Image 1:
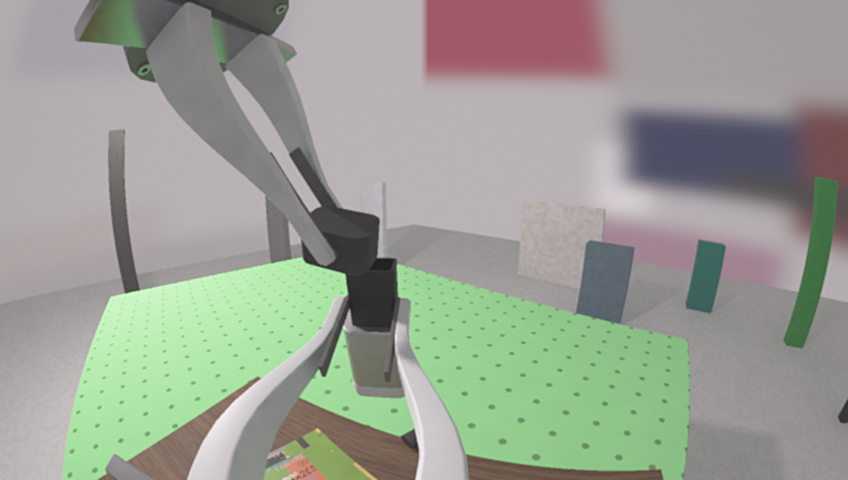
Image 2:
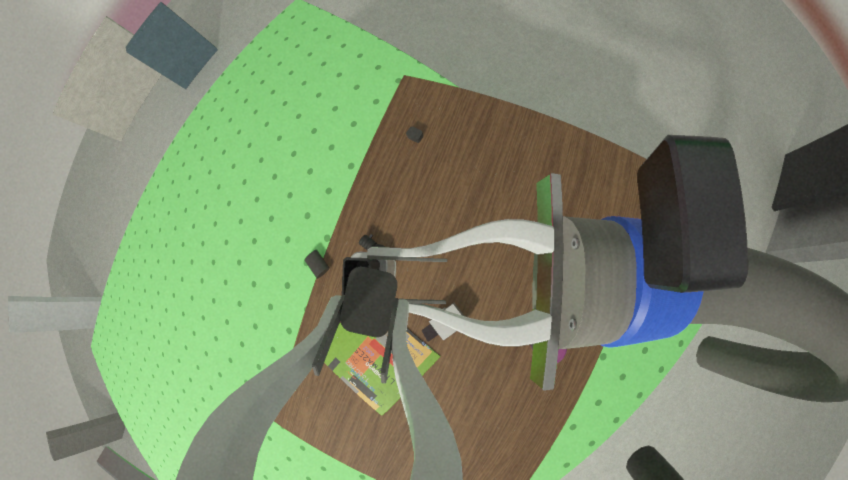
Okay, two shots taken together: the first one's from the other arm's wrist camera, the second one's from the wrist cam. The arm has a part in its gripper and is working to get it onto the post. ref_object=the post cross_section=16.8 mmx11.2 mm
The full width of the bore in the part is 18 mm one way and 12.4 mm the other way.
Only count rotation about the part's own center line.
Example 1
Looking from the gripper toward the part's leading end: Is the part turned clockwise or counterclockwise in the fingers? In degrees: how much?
clockwise, 8 deg
